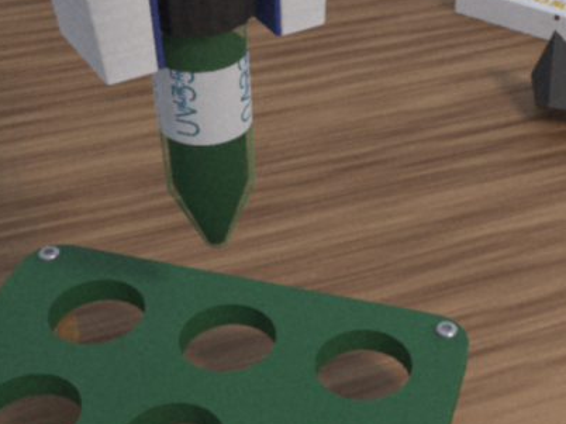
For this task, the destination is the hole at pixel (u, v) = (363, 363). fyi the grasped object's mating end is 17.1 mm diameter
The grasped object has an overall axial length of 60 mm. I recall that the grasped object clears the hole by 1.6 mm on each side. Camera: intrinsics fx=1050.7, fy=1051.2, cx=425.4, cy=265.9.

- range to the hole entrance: 21.9 cm
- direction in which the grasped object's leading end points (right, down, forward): [-0.06, 0.76, 0.65]
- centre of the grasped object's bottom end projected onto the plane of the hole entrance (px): [223, 310]
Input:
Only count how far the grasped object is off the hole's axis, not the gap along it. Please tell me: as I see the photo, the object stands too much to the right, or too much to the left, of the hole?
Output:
Too much to the left
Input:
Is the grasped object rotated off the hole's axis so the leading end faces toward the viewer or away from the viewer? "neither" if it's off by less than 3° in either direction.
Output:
neither
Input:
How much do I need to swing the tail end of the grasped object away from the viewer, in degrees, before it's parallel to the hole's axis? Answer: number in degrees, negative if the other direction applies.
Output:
-0.3
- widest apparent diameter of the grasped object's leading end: 21 px
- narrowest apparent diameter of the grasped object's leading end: 13 px
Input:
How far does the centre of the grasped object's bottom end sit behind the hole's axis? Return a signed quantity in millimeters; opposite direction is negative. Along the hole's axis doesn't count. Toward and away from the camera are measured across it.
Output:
18.2
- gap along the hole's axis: 19.3 mm
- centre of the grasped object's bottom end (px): [216, 241]
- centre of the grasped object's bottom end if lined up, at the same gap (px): [364, 294]
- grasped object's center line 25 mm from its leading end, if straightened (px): [205, 139]
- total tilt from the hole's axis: 0.6°
